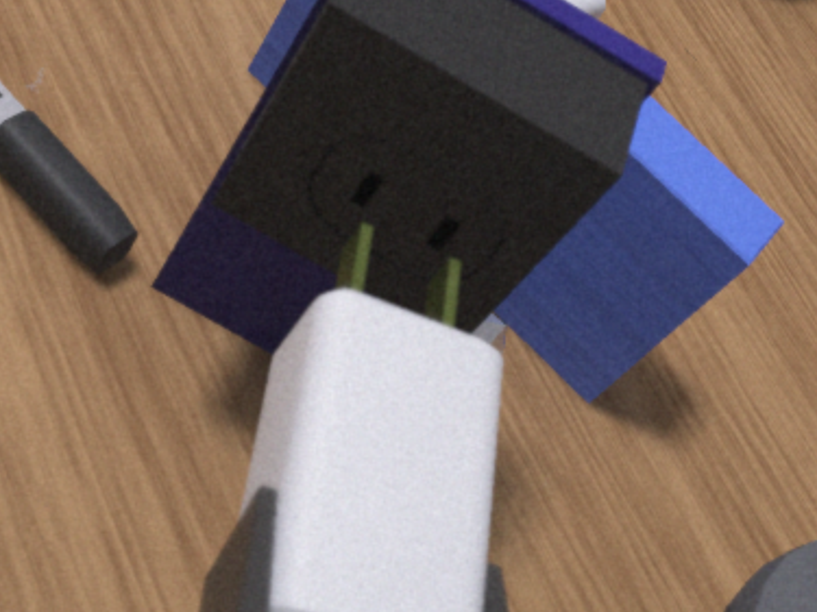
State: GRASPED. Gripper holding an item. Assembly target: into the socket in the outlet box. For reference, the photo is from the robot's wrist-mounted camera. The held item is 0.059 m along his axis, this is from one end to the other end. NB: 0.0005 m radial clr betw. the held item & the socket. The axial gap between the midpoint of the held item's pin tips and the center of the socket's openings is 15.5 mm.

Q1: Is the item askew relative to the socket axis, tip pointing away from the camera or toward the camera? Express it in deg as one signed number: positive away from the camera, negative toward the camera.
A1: -2
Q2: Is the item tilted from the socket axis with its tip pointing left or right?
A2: left
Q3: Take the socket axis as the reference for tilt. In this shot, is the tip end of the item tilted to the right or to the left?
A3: It's tilted to the left.
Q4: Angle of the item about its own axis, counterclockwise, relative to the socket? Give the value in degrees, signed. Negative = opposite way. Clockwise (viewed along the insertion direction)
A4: 0
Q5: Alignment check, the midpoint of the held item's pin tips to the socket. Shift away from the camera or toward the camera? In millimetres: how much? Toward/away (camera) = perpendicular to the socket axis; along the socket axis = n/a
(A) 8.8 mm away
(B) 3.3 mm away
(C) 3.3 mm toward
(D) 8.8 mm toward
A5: A
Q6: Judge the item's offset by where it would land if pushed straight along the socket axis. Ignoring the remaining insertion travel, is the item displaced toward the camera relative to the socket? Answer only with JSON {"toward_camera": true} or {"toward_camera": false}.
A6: {"toward_camera": true}
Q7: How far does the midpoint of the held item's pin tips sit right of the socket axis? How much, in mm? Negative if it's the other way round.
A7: 1.7
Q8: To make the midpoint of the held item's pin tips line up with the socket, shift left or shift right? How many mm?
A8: 1.7 mm left
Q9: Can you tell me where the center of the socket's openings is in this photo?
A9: (405, 212)
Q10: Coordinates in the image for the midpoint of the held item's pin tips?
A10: (401, 253)
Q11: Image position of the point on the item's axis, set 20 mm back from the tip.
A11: (383, 379)
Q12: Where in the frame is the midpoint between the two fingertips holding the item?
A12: (352, 567)
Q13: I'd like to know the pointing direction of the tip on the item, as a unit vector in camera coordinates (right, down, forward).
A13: [0.13, -0.76, 0.63]
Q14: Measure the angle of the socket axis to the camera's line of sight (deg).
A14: 46
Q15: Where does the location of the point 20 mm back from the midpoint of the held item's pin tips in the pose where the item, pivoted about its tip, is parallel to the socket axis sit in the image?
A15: (355, 366)
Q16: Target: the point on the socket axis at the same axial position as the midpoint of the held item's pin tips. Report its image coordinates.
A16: (373, 288)
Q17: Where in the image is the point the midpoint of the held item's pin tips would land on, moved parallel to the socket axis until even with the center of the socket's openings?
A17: (433, 176)
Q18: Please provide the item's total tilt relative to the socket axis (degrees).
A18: 11
